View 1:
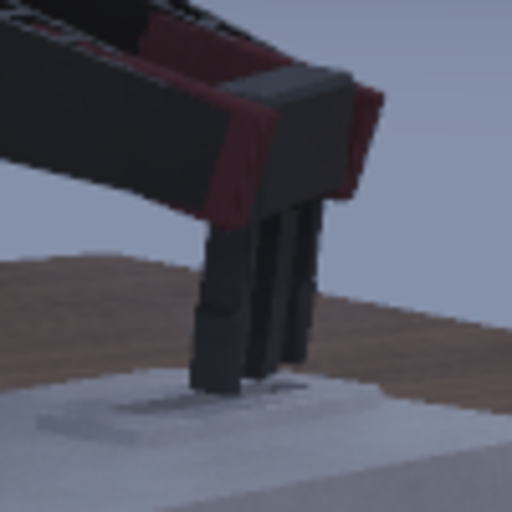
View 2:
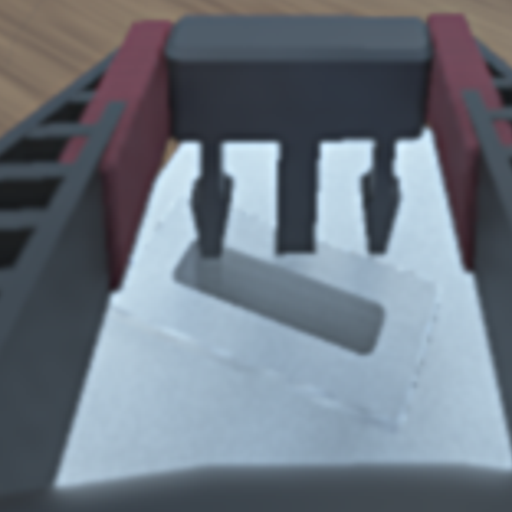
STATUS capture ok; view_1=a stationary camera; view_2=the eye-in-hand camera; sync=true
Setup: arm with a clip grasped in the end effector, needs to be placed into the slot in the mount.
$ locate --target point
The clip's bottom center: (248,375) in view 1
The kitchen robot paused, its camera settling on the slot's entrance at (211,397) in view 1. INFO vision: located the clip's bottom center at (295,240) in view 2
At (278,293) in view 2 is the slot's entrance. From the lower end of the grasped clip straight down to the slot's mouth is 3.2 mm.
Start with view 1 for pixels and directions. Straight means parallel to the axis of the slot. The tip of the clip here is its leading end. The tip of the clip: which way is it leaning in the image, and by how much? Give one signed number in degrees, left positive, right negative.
7°

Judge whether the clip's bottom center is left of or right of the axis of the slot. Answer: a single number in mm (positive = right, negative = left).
4.4

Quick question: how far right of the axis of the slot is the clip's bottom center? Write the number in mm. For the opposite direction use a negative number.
4.4

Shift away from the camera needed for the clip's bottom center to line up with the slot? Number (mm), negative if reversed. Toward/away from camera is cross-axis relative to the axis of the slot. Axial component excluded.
4.0

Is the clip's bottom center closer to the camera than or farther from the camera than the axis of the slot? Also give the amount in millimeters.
Closer, 4.0 mm

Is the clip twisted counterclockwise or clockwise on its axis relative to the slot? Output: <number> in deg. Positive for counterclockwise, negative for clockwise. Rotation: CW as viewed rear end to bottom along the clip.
23

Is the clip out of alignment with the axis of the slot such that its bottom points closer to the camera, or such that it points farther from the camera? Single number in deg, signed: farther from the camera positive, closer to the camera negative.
4

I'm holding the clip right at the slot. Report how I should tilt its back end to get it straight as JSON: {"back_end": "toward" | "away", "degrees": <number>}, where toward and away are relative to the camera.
{"back_end": "away", "degrees": 4}

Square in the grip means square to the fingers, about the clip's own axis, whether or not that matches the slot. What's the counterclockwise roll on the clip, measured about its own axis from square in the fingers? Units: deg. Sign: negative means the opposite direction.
0

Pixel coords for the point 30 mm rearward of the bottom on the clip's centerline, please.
(278,122)

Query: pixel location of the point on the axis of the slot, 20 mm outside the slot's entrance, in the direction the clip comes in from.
(211,227)

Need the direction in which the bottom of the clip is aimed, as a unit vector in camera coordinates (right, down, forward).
[-0.12, 0.99, 0.04]

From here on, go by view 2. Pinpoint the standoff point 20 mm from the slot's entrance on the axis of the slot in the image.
(276,199)

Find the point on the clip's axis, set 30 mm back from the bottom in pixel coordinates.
(302,64)

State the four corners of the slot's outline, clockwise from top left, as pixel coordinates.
(195,234), (389,307), (371,359), (167,279)

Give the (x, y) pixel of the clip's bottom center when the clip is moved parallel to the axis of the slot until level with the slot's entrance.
(295,253)

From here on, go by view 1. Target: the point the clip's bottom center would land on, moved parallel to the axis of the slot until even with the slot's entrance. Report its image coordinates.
(248,402)
